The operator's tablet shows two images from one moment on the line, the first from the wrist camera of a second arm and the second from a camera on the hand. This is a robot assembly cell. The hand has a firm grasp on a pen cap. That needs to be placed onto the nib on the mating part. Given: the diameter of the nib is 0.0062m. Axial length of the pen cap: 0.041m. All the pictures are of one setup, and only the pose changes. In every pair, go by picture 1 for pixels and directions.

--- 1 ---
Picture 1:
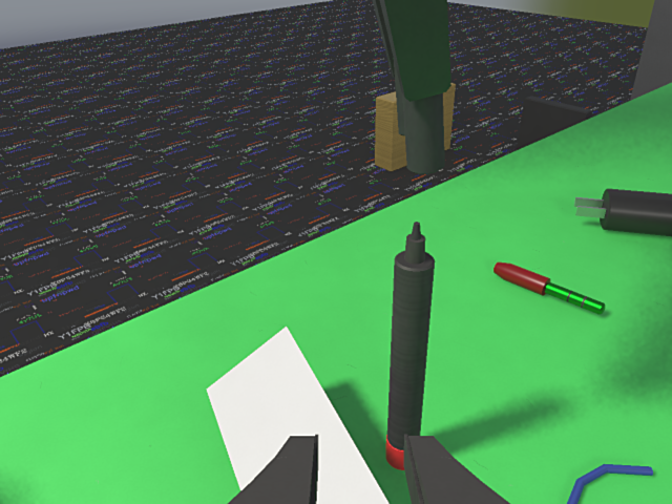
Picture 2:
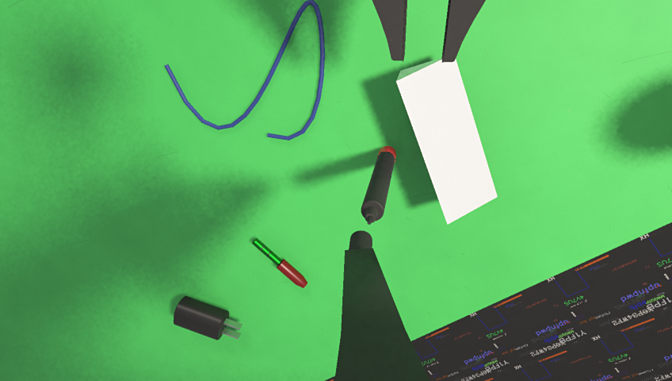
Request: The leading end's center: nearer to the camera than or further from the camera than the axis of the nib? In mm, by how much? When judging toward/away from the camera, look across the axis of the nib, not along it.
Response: 1 mm nearer
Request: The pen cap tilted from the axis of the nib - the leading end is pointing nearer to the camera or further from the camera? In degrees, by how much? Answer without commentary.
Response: 1.7 degrees further
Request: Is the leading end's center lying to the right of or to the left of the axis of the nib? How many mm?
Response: 1 mm right
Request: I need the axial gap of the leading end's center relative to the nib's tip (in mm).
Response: 18

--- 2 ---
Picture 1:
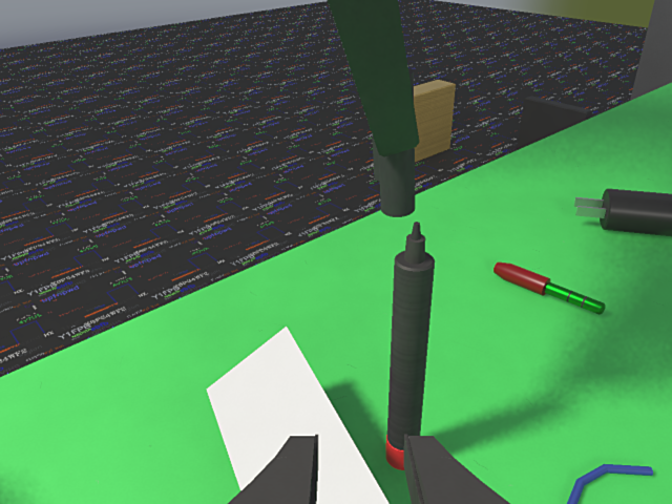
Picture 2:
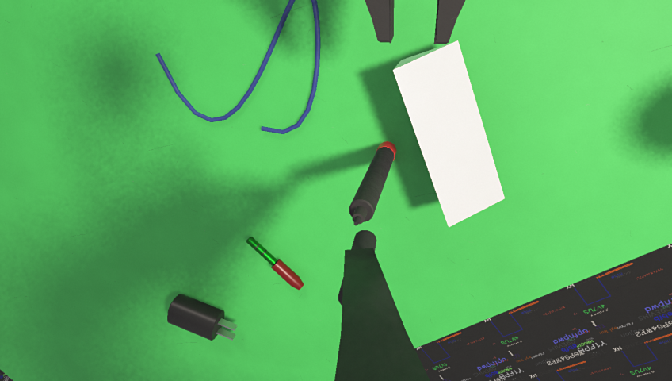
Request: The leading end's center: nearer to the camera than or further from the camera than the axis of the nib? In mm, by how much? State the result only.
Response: 6 mm further
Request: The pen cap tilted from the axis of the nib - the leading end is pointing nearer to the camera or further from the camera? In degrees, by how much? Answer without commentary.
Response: 0.6 degrees further
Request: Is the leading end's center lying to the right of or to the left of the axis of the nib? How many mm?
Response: 6 mm left
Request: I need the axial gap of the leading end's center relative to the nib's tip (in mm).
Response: 1

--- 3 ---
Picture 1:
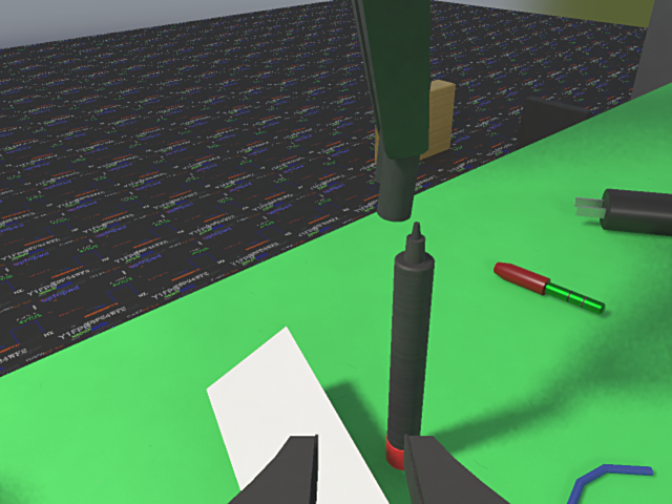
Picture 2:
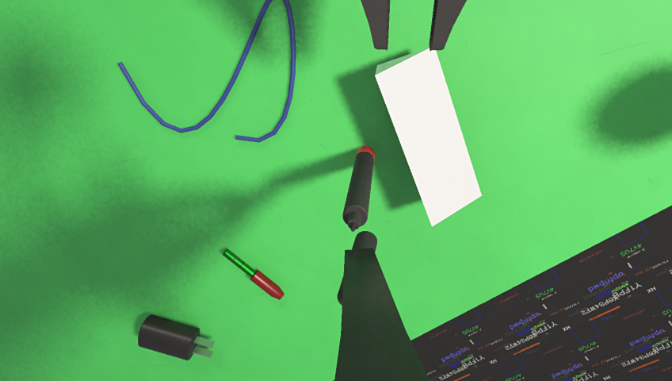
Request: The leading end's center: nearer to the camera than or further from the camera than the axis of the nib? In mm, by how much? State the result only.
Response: 4 mm further
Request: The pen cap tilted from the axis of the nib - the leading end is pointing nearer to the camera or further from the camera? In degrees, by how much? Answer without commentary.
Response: 0.1 degrees nearer
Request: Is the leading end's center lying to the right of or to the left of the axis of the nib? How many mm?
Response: 7 mm left
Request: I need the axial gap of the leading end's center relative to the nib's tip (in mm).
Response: 1

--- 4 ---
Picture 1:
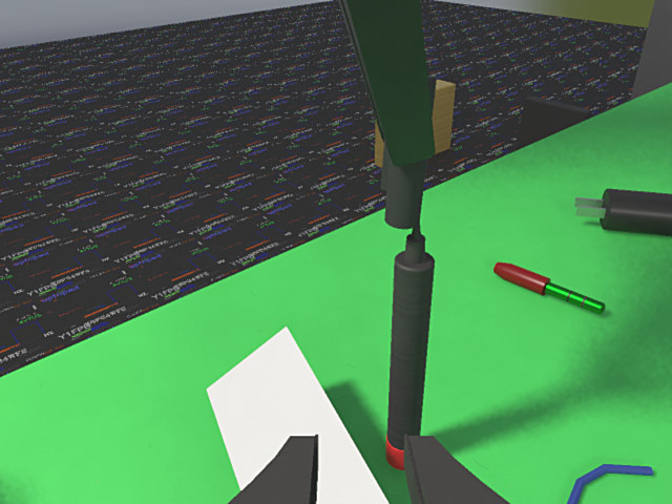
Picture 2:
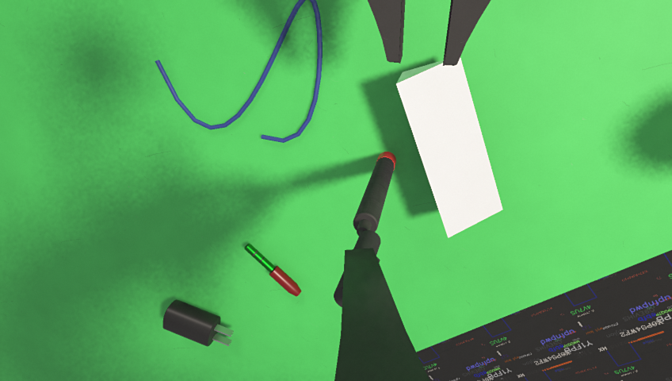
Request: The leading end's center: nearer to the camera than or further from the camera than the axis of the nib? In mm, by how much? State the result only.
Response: 1 mm nearer
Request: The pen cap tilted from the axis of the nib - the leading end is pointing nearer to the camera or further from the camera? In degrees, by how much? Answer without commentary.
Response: 0.6 degrees nearer
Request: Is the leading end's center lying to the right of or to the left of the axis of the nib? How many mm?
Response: 4 mm left
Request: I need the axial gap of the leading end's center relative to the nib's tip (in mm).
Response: 1

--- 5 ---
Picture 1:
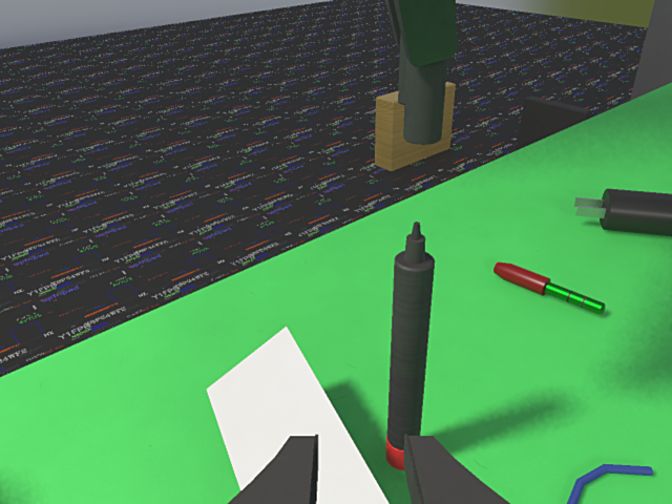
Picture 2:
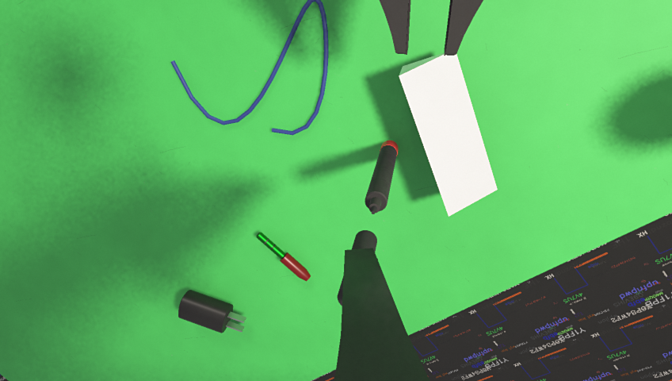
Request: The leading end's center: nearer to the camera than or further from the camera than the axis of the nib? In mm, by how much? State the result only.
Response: 0 mm
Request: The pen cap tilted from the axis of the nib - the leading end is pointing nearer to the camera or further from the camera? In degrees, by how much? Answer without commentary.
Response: 0.0 degrees
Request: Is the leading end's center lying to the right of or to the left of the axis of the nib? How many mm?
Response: 0 mm
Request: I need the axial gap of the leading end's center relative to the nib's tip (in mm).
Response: 26
